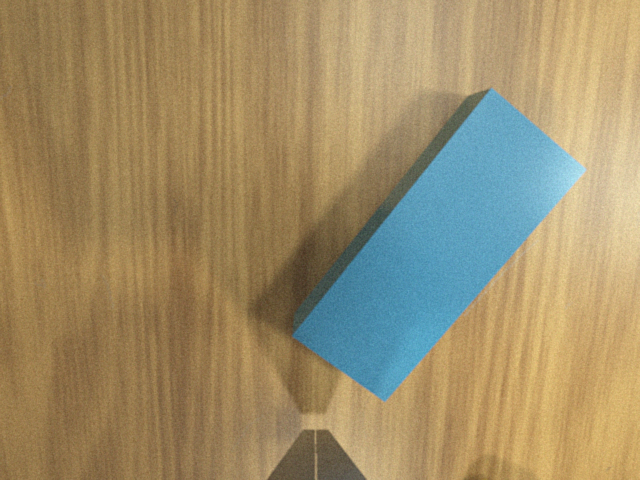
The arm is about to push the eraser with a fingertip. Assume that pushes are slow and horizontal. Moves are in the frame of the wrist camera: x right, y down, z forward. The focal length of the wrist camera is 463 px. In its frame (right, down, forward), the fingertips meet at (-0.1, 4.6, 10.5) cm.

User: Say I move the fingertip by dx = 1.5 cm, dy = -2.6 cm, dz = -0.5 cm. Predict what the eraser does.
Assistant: It slides along with almost no turn.
